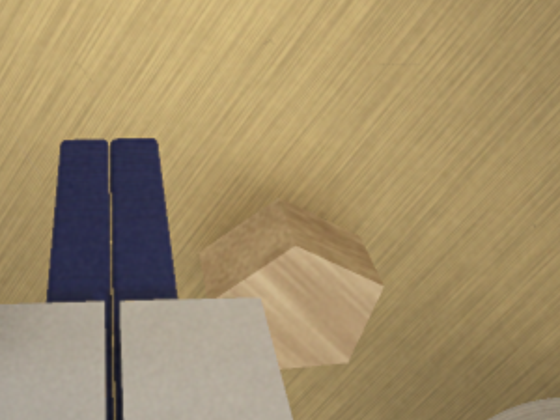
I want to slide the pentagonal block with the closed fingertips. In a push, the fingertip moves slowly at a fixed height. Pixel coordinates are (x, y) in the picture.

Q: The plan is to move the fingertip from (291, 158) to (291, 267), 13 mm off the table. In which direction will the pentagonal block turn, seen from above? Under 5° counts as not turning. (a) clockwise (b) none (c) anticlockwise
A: b
